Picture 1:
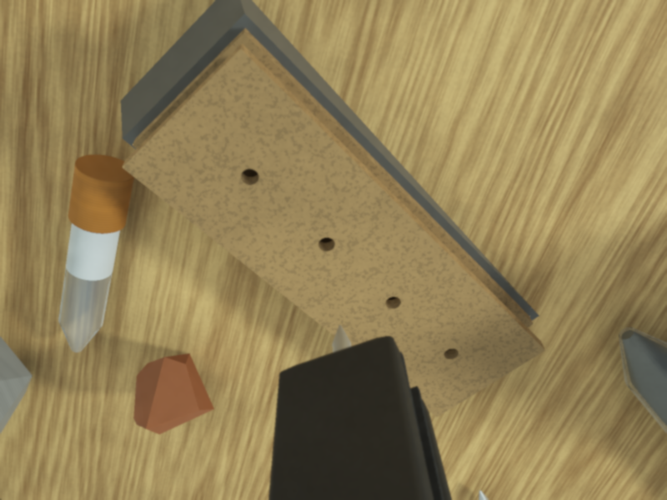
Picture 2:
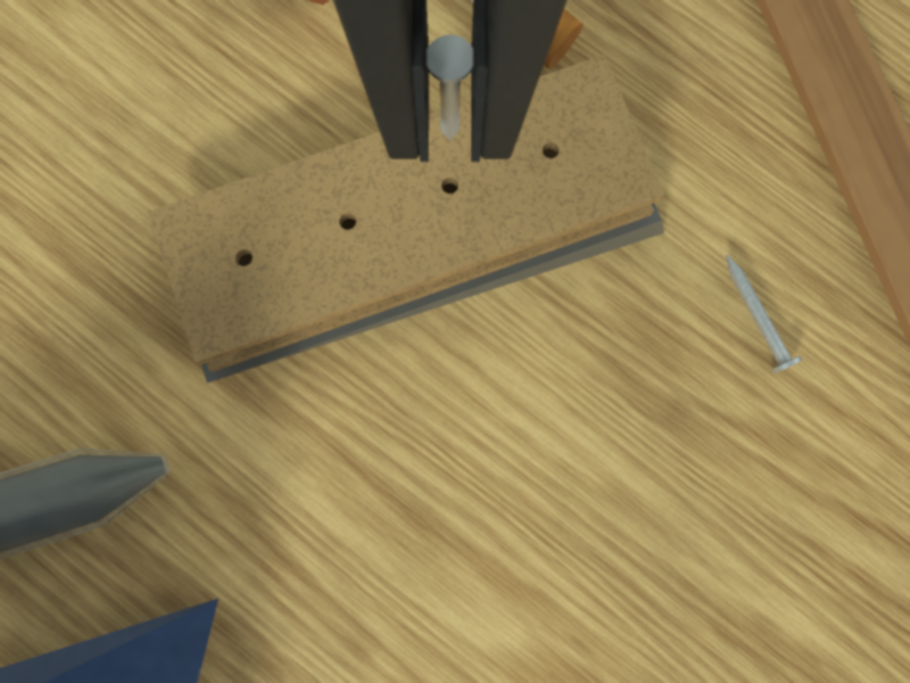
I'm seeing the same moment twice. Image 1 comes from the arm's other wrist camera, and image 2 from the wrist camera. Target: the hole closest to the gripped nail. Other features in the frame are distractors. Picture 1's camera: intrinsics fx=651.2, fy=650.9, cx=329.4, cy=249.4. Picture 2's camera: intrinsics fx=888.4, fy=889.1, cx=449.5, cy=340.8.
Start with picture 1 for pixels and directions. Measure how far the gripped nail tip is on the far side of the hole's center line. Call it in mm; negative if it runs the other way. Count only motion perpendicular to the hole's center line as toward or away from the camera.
-0.4
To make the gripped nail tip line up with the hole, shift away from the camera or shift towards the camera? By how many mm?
away, 0.4 mm
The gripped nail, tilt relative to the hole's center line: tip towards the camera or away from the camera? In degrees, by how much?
0.0°
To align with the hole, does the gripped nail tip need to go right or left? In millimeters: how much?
left, 1.1 mm
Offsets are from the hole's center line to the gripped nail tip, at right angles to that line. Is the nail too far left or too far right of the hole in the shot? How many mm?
Right, 1.1 mm
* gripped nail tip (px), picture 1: (339,325)
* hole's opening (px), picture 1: (326,244)
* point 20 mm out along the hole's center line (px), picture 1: (331,307)
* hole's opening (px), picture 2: (450,185)
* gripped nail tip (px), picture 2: (450,138)
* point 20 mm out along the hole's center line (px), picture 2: (449,145)
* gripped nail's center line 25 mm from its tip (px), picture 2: (450,66)
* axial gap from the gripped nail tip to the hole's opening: 25.5 mm
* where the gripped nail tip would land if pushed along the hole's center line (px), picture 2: (450,191)
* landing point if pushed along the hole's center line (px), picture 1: (332,242)
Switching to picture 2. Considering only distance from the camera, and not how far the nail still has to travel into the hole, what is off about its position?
It is too close to the camera
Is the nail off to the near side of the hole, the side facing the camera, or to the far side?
near
